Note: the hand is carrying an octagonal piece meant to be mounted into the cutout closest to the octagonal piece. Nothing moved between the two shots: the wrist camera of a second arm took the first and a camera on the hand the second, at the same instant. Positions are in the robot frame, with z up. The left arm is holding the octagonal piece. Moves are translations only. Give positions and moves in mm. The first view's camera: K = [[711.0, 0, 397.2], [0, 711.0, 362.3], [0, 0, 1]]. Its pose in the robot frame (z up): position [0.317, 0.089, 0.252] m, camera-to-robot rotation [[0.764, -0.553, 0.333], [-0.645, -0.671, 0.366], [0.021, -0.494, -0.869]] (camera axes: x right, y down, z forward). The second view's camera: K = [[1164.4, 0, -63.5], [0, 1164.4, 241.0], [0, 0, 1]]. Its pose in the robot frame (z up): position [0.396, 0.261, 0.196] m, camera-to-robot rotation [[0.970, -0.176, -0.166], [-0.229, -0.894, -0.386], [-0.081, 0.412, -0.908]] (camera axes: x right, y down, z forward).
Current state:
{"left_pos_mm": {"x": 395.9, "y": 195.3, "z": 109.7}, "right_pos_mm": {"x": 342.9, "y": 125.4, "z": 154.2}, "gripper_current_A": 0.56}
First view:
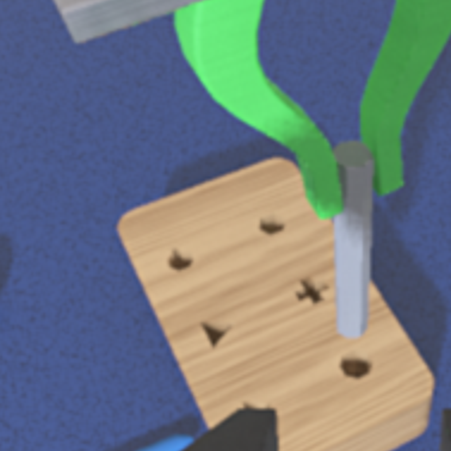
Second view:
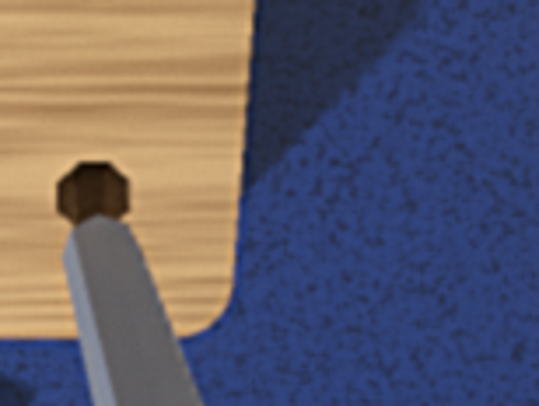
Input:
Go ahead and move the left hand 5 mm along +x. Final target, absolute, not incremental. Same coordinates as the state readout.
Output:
{"x": 400.9, "y": 195.3, "z": 109.7}
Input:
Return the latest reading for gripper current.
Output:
0.56 A
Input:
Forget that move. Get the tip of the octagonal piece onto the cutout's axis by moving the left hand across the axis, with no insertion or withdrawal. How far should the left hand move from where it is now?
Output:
{"x": -0.3, "y": -1.5, "z": 0.0}
